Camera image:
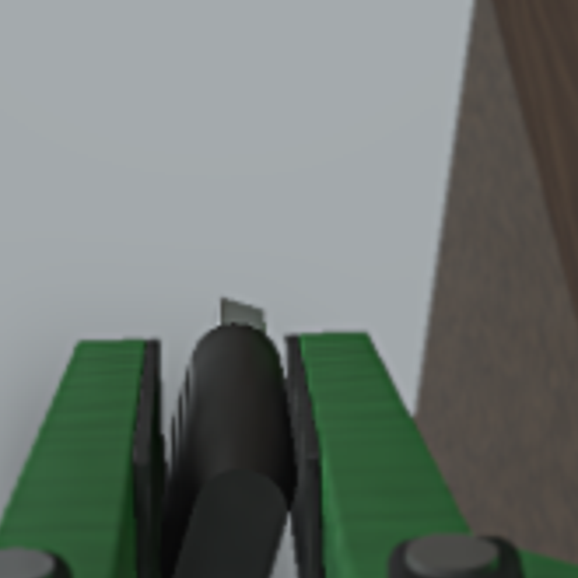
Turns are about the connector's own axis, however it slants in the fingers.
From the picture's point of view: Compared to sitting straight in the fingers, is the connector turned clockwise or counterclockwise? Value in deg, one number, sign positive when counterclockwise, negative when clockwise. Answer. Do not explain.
-18.5
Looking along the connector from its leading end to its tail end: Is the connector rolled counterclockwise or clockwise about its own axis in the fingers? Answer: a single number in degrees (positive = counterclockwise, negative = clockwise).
+18.5
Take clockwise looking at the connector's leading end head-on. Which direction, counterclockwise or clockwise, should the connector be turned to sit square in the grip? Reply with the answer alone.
clockwise
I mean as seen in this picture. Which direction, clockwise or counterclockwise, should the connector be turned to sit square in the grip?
counterclockwise
